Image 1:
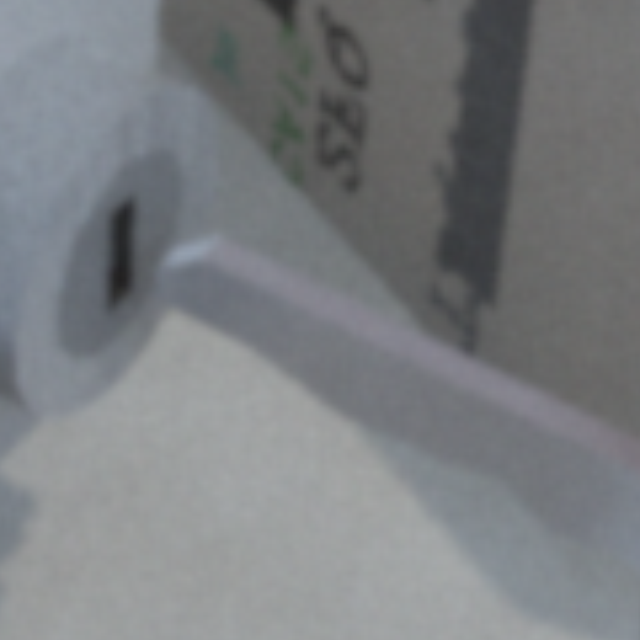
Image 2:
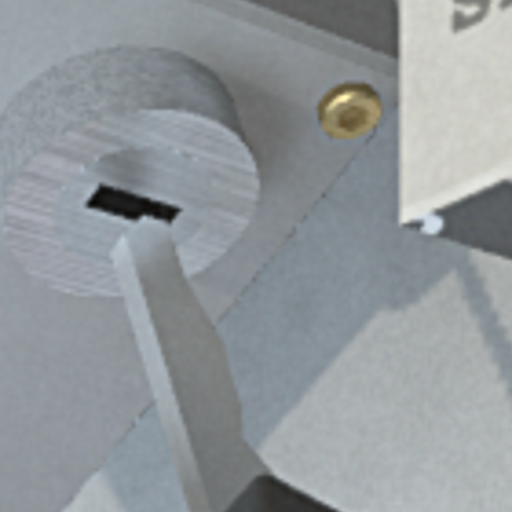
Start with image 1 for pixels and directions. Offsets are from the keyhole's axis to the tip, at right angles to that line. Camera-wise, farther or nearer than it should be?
Farther
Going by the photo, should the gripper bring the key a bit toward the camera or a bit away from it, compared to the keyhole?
A bit toward the camera, 0.6 mm.
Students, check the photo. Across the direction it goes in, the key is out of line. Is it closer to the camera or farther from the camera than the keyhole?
Farther
